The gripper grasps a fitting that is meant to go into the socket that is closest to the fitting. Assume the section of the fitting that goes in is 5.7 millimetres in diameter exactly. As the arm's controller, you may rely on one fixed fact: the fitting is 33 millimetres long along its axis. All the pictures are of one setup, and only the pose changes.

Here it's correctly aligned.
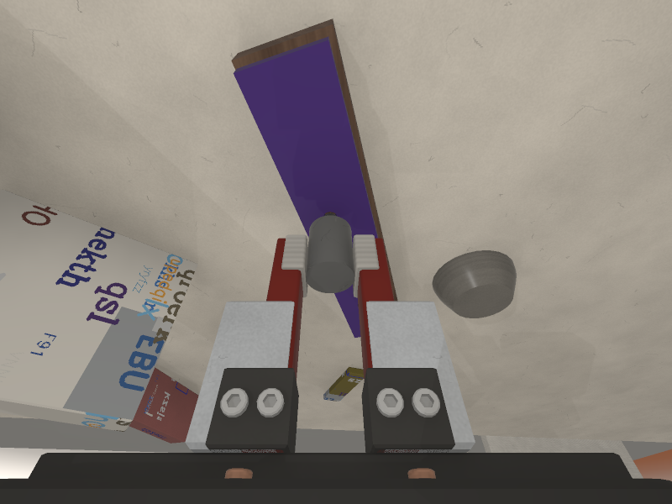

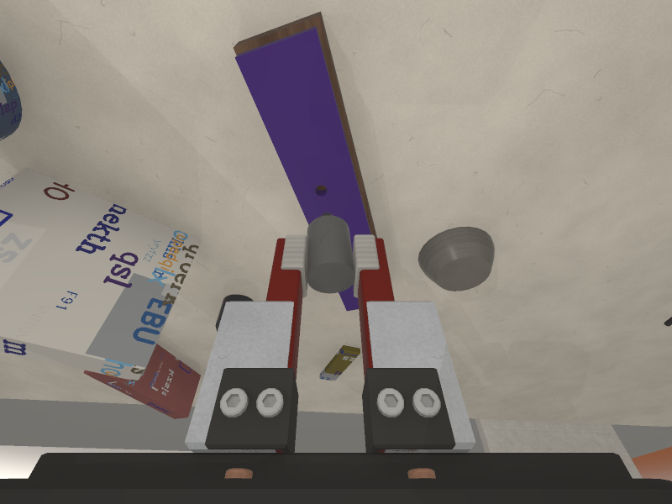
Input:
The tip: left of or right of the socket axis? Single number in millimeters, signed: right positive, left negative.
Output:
+2.9

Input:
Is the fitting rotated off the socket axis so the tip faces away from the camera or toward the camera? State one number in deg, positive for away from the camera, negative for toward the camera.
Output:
-1

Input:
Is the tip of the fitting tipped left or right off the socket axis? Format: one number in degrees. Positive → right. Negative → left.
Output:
-3
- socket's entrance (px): [321, 190]
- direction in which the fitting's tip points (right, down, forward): [-0.05, -0.71, 0.70]

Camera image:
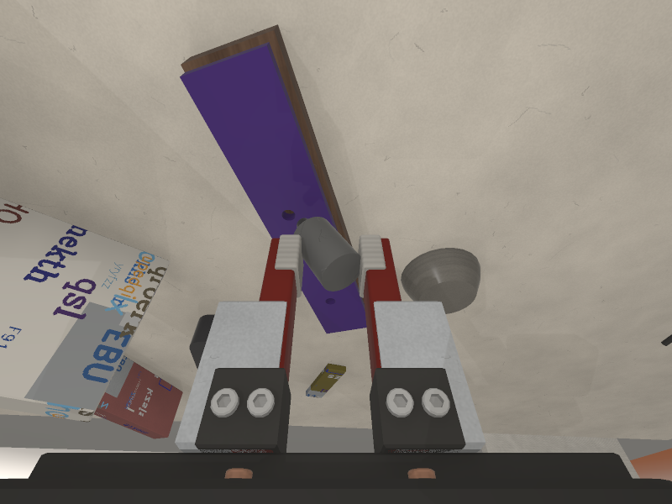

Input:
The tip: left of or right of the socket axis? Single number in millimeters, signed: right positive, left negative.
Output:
+6.3

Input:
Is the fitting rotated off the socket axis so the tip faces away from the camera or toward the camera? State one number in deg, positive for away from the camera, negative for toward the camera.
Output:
+9

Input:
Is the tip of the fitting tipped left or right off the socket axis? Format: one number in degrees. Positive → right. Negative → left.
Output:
-28
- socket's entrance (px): [288, 215]
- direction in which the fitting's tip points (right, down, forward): [-0.48, -0.58, 0.66]

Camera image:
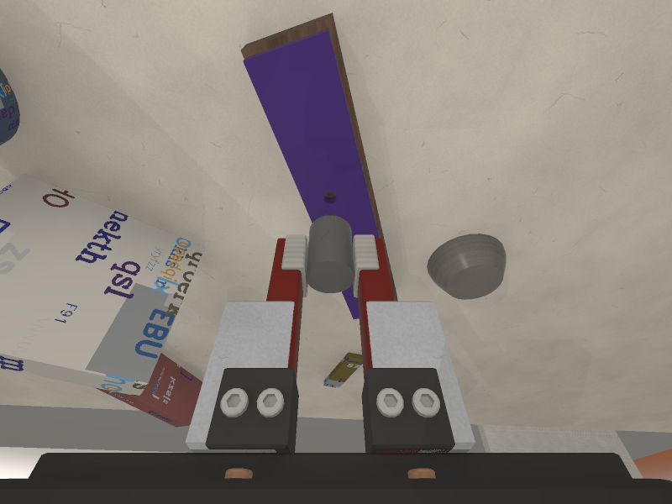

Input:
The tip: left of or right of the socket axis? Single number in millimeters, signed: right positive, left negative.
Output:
+0.1

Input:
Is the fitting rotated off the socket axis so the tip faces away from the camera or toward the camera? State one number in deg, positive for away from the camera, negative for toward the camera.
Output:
0

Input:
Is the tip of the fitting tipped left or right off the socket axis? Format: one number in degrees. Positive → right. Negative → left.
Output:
0
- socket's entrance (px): [330, 198]
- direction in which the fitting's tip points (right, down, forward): [0.00, -0.70, 0.72]

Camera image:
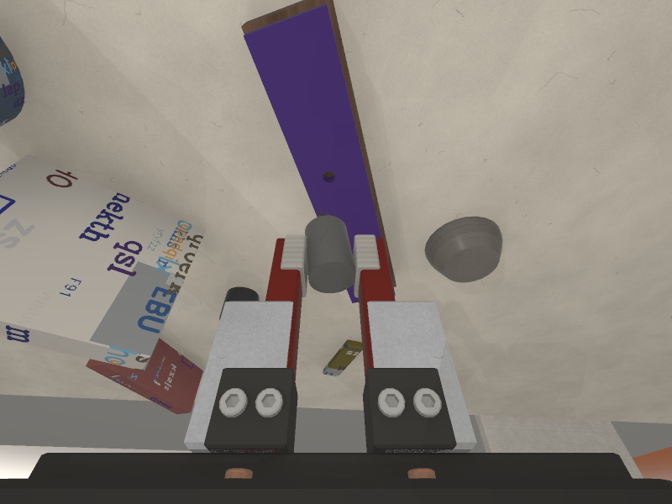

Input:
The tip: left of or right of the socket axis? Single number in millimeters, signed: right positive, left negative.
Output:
-2.0

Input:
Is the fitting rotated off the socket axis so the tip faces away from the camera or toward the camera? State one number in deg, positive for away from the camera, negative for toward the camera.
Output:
0

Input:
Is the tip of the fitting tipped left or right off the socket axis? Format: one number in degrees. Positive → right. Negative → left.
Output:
-6
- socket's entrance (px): [328, 177]
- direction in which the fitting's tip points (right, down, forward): [-0.11, -0.70, 0.70]

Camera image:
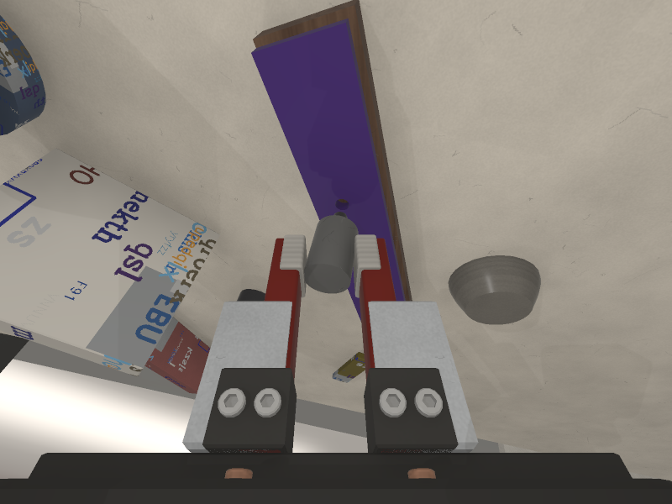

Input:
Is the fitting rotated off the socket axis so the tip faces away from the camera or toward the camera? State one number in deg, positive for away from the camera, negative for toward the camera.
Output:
0

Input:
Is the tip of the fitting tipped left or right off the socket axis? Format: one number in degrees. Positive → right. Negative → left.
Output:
0
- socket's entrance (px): [342, 204]
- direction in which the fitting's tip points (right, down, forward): [0.17, -0.73, 0.66]

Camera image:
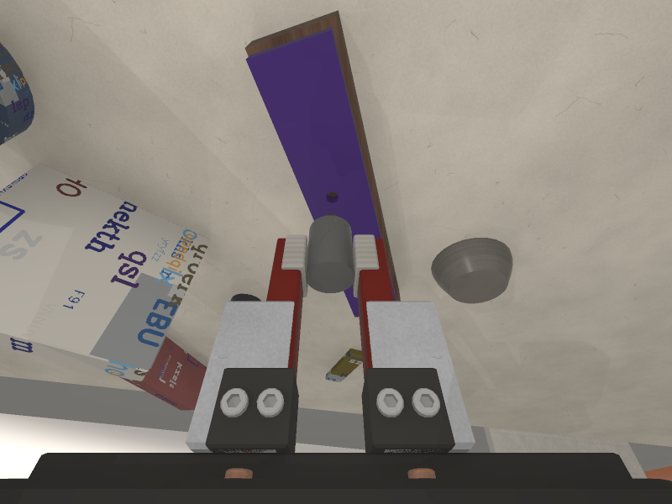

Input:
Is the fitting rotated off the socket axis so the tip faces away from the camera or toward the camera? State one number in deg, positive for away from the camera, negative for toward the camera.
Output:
+2

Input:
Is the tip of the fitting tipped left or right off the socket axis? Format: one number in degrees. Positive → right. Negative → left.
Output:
-3
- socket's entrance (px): [332, 197]
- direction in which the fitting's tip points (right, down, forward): [0.00, -0.70, 0.71]

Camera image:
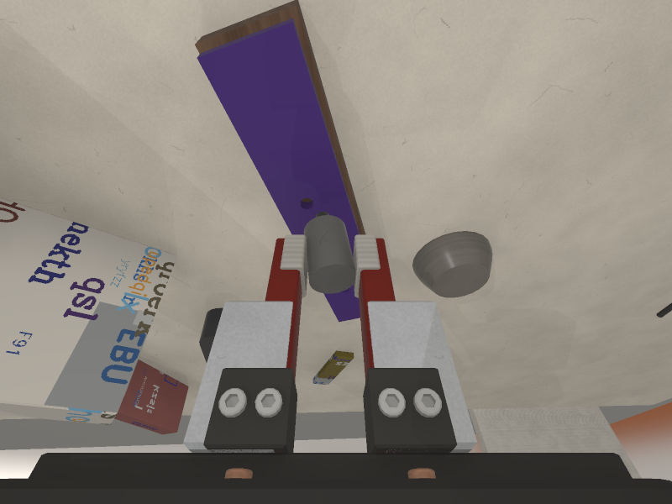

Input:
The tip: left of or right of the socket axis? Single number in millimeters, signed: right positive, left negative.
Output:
+6.3

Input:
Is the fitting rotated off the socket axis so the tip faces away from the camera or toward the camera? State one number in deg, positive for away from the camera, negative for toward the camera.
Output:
-1

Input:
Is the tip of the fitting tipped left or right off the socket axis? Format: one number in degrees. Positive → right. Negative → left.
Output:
-4
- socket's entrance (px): [306, 203]
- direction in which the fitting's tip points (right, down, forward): [-0.13, -0.74, 0.66]
